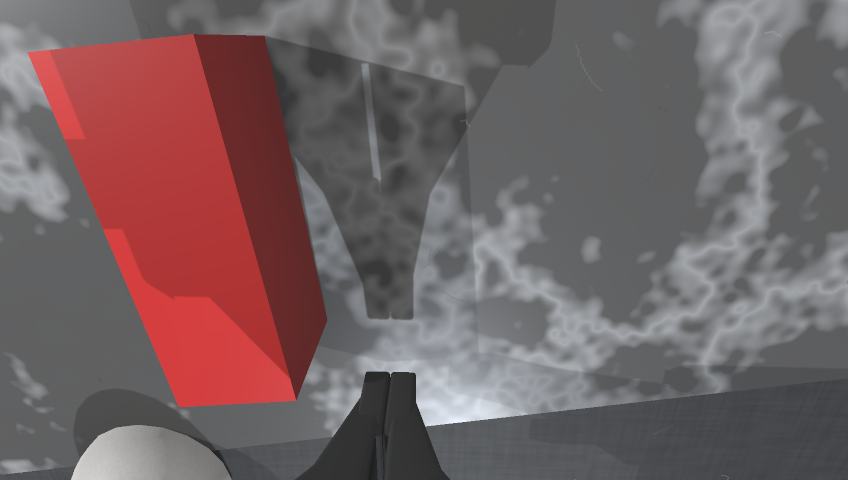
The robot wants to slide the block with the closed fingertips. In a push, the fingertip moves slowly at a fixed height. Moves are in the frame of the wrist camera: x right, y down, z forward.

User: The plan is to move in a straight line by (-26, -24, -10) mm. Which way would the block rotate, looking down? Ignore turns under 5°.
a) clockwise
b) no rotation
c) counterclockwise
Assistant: a

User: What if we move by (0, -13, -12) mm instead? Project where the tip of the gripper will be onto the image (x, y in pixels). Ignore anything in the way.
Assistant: (387, 353)

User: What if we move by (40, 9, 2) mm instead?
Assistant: (542, 425)

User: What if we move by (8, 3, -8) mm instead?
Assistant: (421, 415)

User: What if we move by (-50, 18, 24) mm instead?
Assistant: (237, 424)

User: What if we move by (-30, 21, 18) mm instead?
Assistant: (295, 441)

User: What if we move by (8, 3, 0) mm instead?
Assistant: (423, 404)
